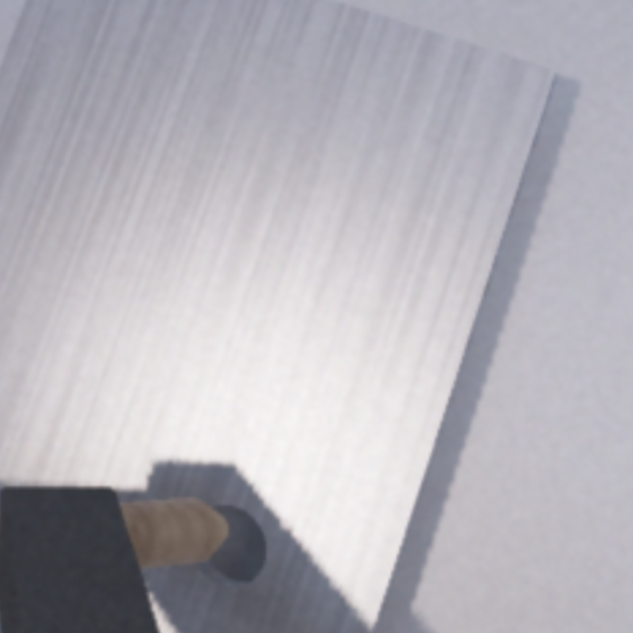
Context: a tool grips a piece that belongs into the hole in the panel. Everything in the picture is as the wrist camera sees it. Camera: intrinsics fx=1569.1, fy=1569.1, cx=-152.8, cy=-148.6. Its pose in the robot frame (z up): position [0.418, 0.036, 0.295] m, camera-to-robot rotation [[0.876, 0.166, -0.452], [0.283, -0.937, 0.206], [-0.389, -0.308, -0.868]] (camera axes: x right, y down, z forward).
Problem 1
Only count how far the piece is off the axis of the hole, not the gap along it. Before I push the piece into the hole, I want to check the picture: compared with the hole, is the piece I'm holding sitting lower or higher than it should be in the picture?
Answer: higher
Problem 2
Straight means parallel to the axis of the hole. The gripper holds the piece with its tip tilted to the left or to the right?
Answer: The tip is tilted to the right.
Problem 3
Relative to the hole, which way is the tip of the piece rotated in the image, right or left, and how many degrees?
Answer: Right, 31 degrees
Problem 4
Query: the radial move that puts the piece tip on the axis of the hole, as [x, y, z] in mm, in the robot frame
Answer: [0.5, -1.6, 0.0]
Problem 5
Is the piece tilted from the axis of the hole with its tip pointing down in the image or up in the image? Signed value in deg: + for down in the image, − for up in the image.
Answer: -1
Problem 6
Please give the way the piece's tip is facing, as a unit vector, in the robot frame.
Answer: [0.48, 0.17, -0.86]
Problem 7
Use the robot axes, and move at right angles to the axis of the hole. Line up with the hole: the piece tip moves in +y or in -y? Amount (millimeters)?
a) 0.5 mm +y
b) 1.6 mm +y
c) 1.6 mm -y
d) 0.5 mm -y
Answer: c
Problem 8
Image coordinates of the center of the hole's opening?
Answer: [228, 545]
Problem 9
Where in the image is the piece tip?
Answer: [218, 527]
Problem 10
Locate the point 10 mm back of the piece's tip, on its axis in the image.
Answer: [139, 534]
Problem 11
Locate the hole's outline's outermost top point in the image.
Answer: [224, 504]
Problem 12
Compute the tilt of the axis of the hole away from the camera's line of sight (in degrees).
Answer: 11
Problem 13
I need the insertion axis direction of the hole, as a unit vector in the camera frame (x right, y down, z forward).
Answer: [0.39, 0.31, 0.87]
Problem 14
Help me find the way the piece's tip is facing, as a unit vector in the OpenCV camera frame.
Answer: [0.81, 0.18, 0.56]
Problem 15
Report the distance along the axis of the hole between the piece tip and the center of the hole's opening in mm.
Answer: Hard to tell when looking along the axis: roughly 0 to 10 mm. A side view would help.
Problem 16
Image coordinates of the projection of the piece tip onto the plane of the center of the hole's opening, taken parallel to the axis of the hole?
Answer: [226, 524]
